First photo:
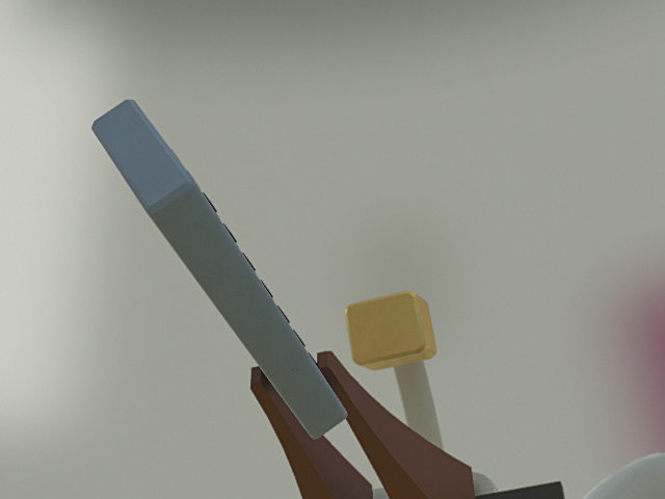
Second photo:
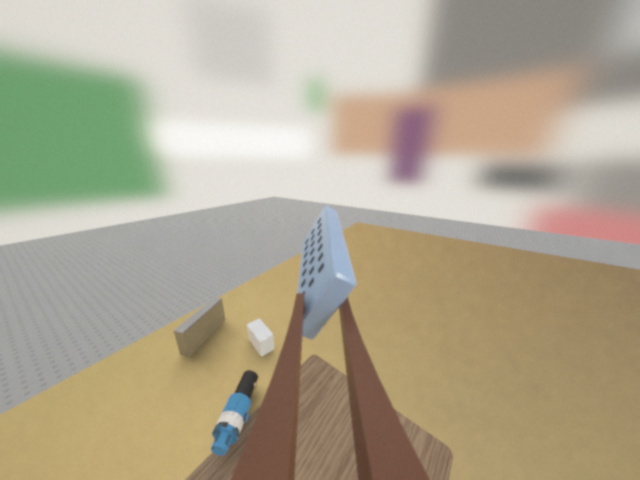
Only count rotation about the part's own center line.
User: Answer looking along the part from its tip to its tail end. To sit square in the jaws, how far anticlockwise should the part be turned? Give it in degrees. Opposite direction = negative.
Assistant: -29

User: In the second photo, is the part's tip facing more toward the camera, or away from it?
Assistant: Away
